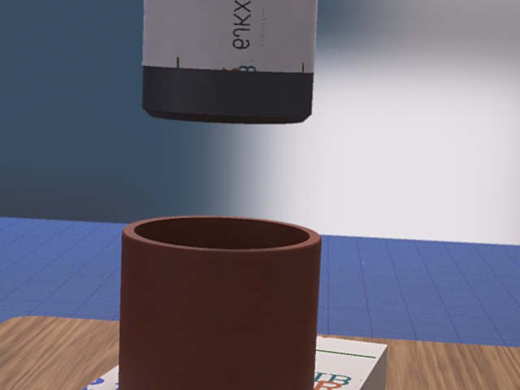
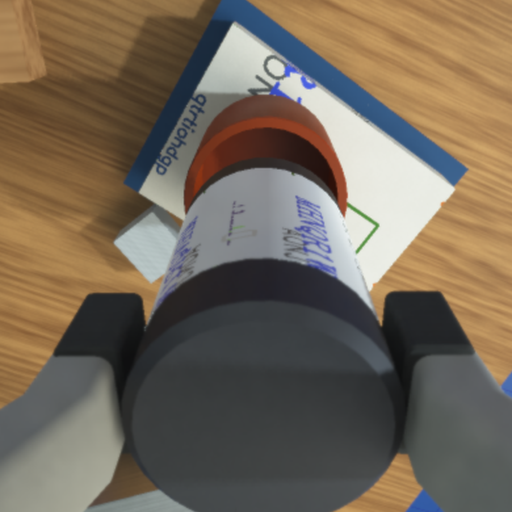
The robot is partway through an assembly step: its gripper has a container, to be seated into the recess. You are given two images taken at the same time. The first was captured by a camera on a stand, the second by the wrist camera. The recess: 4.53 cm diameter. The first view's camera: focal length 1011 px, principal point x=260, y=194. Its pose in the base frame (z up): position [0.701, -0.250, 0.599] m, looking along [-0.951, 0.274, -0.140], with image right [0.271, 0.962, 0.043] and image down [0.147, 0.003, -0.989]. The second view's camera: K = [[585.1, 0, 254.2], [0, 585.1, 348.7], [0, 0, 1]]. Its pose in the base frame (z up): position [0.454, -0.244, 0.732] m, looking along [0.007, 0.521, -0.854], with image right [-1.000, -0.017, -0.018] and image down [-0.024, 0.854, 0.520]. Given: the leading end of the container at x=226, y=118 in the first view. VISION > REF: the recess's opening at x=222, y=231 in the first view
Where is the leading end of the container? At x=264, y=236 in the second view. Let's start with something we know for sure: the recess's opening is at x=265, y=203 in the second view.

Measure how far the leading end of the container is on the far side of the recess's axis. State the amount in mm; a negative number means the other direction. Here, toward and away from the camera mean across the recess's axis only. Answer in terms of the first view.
-0.3
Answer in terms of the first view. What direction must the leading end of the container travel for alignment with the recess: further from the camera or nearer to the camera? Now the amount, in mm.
further, 0.3 mm
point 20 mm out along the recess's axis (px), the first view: x=225, y=154
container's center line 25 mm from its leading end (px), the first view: x=230, y=17
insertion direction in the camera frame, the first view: [-0.04, 0.99, 0.14]
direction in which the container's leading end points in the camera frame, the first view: [-0.04, 0.99, 0.14]
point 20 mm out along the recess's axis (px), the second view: x=265, y=225
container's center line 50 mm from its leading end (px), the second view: x=263, y=327
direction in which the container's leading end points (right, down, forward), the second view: [0.02, -0.52, 0.85]
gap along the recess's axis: 29.3 mm
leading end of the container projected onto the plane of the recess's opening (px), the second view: x=264, y=203
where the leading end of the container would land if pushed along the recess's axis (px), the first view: x=222, y=232
